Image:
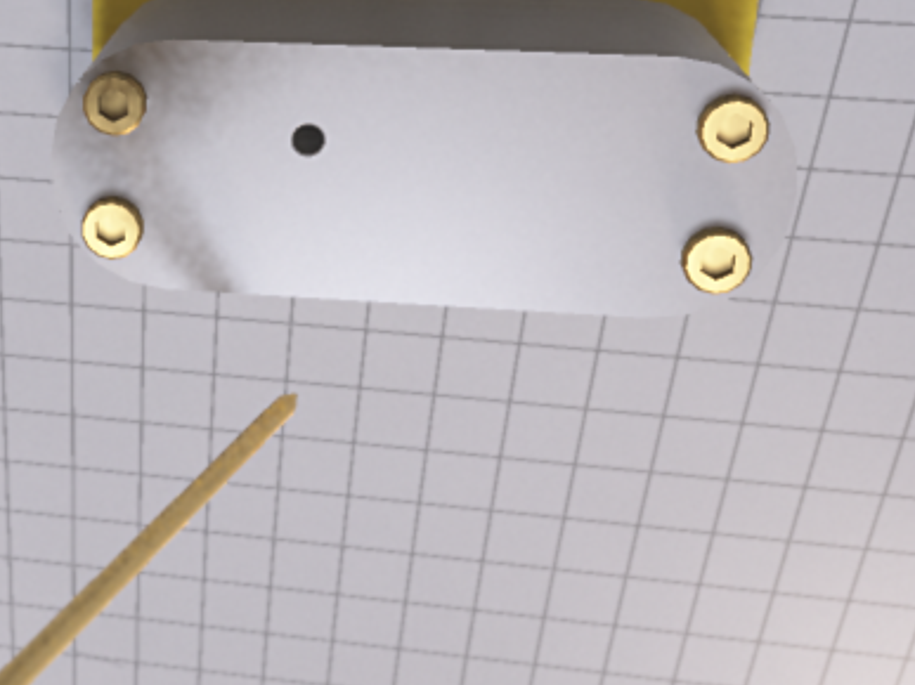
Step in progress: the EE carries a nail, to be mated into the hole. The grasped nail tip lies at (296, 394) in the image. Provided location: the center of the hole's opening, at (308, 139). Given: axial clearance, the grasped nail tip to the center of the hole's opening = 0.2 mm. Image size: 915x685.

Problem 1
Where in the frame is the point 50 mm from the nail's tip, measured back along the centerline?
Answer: (46, 645)
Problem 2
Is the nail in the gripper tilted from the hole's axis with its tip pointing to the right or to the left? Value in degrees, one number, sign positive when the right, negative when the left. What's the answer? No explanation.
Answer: 16
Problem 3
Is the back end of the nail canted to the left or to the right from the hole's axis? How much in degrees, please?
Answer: left, 16°
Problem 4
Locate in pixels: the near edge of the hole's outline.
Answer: (310, 124)
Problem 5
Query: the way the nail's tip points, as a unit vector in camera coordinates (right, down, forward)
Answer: [0.46, -0.28, 0.84]
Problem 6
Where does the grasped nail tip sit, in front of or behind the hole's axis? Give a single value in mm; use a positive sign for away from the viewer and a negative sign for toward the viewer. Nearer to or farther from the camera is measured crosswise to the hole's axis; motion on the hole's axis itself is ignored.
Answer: 22
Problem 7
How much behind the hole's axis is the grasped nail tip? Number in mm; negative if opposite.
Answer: 22
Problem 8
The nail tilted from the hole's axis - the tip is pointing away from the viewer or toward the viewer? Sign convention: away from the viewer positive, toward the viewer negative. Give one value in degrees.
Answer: -1
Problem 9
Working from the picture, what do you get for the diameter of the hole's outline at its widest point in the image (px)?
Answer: 32 px
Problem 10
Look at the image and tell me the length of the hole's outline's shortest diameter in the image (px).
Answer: 31 px
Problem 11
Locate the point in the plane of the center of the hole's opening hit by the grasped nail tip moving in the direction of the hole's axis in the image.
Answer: (296, 393)
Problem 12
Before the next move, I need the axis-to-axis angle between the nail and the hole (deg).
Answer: 16°
